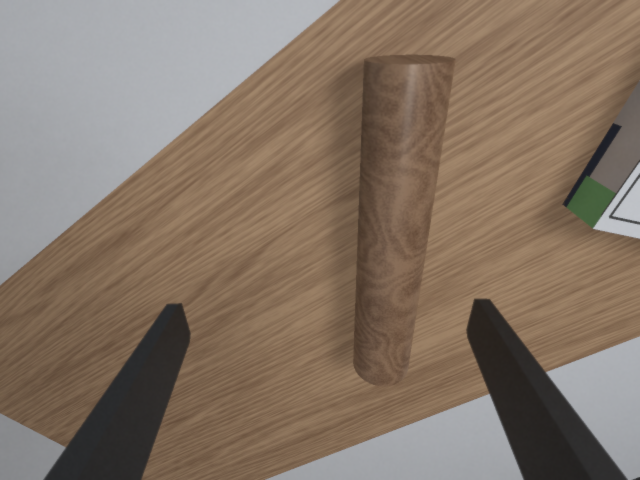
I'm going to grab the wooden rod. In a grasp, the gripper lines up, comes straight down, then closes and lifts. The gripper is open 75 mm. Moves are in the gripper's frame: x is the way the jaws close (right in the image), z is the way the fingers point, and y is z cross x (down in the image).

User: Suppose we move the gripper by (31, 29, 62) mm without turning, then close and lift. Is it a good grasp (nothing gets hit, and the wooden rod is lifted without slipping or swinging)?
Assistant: No.
